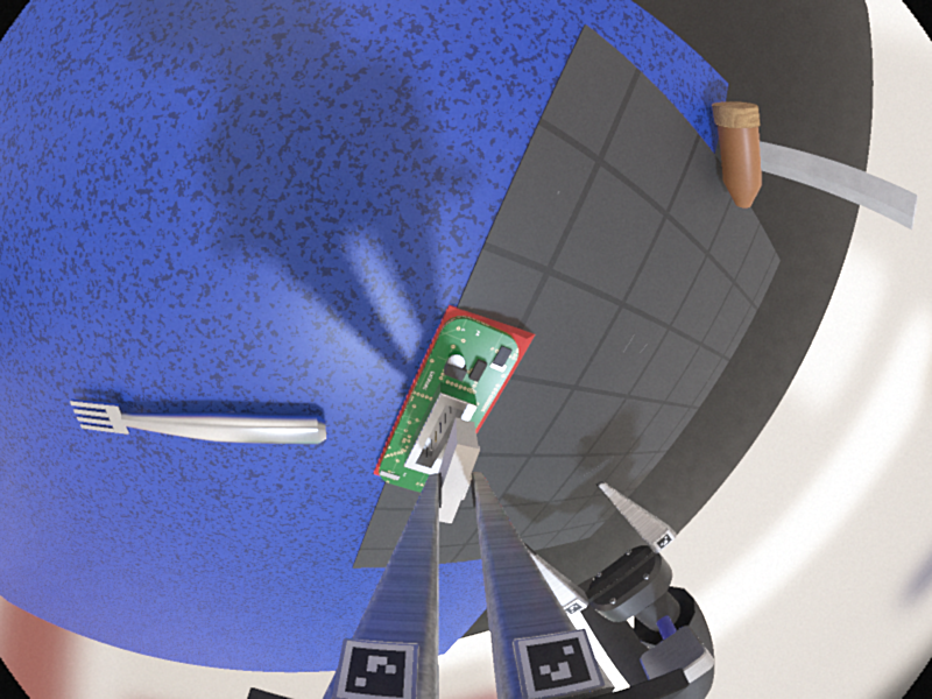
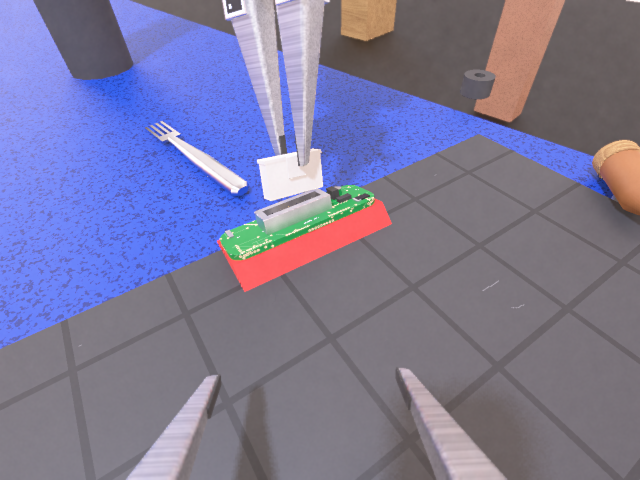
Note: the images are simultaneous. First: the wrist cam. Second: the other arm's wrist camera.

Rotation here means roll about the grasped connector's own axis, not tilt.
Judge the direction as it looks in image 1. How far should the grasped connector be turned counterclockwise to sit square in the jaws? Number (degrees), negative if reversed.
17
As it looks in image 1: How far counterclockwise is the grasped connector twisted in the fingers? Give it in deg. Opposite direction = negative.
-17
